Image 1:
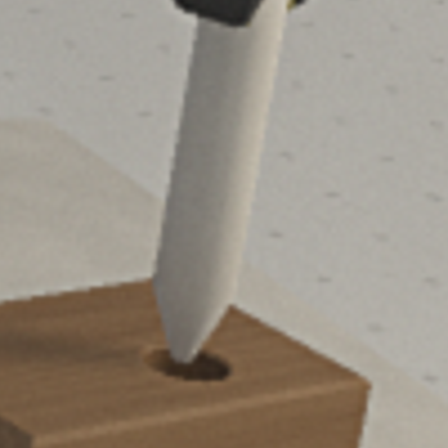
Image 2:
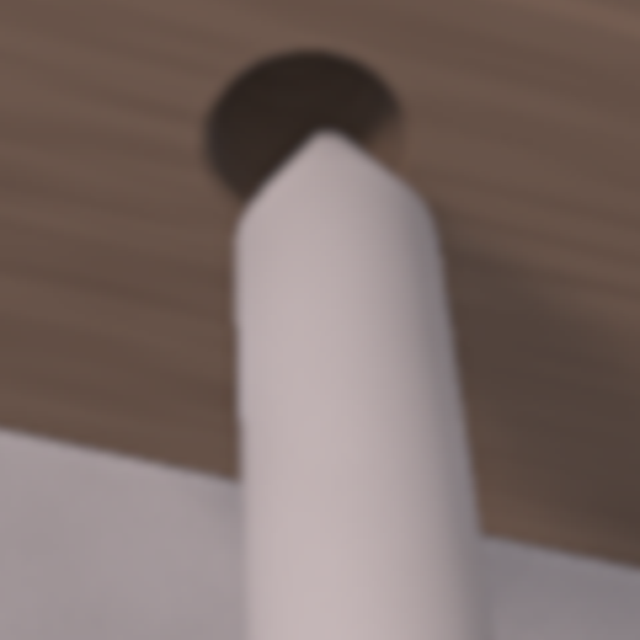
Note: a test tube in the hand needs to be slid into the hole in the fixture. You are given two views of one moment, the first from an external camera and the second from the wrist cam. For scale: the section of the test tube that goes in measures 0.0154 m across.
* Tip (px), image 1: (181, 357)
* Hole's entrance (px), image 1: (186, 362)
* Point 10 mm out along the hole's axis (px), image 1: (195, 312)
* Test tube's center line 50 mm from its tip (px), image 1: (226, 102)
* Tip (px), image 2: (328, 155)
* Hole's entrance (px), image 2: (307, 143)
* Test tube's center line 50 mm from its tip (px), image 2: (363, 560)
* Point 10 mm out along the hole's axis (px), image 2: (312, 210)
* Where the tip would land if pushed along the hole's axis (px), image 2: (327, 147)
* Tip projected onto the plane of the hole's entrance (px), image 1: (180, 363)
